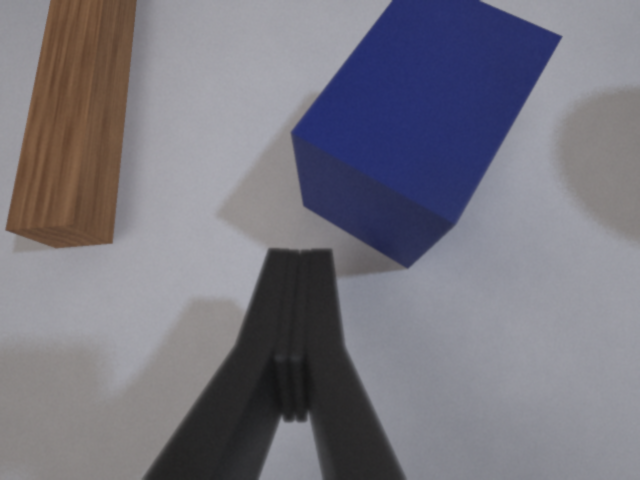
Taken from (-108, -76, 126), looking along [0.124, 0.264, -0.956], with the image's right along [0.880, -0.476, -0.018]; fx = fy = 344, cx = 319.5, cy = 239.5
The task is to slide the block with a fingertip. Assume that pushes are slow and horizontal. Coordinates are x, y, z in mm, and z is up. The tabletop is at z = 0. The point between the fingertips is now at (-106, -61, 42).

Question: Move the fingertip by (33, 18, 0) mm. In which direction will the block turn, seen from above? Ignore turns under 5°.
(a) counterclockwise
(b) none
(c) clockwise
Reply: b

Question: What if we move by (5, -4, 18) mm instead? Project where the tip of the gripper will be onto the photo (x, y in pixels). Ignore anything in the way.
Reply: (329, 272)

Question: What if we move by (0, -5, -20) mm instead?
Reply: (314, 309)
